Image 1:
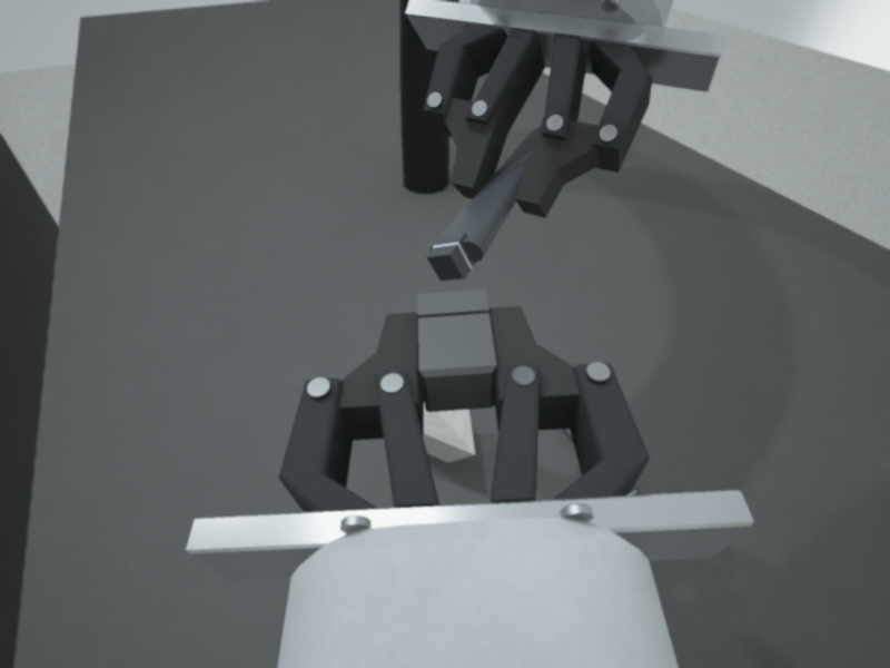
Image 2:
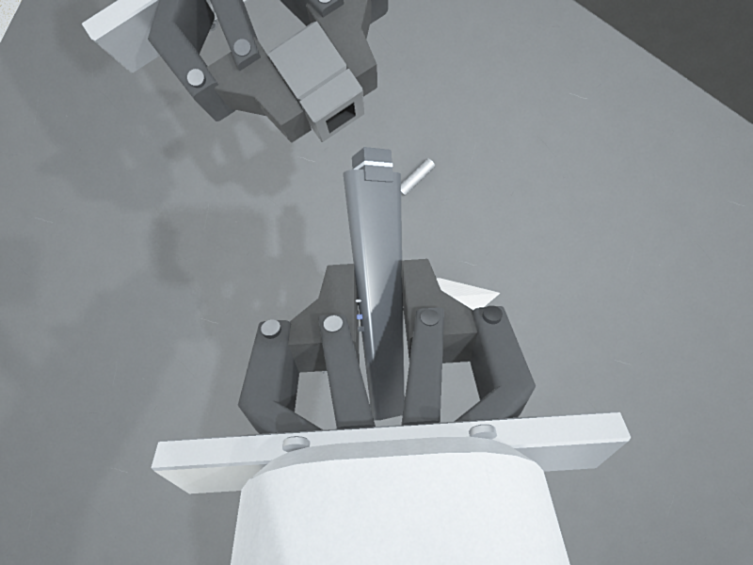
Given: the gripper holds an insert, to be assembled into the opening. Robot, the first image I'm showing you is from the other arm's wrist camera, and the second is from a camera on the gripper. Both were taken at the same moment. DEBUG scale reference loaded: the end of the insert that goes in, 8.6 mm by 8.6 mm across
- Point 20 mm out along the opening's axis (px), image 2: [379, 174]
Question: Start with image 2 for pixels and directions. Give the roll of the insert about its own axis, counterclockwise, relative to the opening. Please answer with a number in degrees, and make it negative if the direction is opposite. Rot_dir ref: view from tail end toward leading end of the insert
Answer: -27
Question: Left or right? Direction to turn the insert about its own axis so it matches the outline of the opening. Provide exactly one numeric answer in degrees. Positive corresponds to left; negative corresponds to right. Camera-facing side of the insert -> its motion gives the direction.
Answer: 27
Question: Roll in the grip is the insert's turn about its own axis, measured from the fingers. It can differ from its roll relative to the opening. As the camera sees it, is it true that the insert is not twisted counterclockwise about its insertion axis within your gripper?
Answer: Yes
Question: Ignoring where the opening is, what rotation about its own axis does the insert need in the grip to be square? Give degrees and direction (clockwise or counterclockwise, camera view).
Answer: 27° counterclockwise
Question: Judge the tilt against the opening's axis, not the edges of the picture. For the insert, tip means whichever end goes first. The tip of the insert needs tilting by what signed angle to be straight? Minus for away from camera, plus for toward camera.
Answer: +6°
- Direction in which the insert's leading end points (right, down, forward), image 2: [-0.07, -1.00, 0.02]
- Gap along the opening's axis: 14.1 mm
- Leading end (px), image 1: [444, 268]
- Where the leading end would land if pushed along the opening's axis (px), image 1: [447, 306]
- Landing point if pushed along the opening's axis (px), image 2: [343, 112]
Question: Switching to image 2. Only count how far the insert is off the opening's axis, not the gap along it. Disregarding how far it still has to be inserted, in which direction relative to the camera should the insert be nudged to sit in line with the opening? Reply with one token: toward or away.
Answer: away
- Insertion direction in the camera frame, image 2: [-0.56, -0.83, 0.01]
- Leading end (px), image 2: [371, 152]
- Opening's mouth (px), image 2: [341, 118]
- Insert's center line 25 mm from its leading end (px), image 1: [483, 214]
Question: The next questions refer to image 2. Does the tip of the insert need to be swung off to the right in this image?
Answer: No.
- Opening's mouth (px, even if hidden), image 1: [452, 313]
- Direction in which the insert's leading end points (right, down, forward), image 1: [-0.46, 0.70, -0.55]
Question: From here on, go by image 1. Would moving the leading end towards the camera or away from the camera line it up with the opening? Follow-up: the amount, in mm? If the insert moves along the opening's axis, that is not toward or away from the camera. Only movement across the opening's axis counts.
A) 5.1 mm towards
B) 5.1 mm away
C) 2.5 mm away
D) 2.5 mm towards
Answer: C
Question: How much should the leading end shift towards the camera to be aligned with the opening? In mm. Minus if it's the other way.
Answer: -2.5
